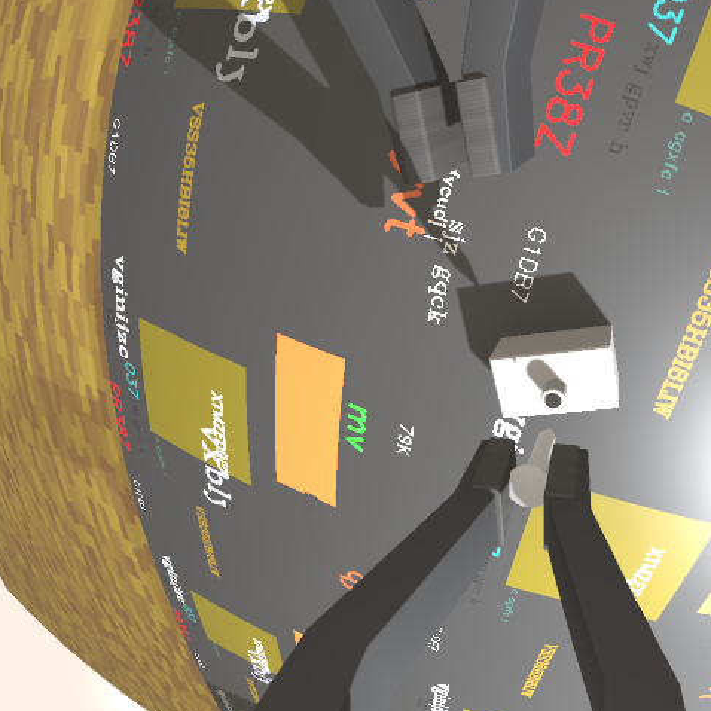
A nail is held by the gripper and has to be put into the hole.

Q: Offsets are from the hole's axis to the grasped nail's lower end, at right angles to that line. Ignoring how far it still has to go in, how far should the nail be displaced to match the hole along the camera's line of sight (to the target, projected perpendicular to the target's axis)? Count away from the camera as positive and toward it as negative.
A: -6.4 mm
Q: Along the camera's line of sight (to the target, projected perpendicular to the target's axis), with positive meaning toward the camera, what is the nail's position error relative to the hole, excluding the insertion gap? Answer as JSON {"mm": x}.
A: {"mm": -6.4}
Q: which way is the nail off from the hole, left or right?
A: right
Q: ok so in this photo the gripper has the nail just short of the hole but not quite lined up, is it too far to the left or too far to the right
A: too far to the right
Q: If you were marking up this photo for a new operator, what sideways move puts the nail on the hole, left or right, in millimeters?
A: Left, 1.5 mm
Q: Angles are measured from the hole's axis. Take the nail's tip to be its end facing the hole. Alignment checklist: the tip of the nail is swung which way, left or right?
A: right
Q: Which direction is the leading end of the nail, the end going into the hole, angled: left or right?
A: right
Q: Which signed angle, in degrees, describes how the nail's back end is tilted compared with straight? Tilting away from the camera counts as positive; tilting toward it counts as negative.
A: -10.3°
